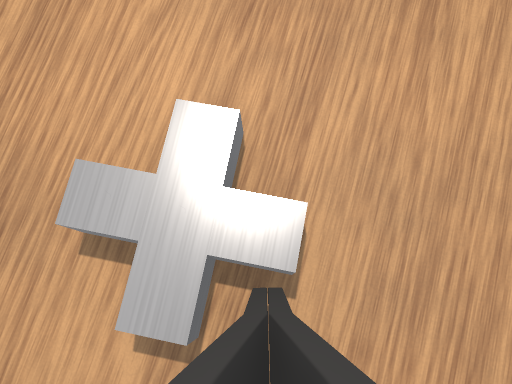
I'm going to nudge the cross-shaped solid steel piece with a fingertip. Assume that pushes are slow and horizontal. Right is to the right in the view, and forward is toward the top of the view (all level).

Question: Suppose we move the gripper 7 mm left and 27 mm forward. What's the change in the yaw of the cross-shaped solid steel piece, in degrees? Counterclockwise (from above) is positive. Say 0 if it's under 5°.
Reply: 22

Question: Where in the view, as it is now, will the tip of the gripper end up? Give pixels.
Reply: (247, 235)
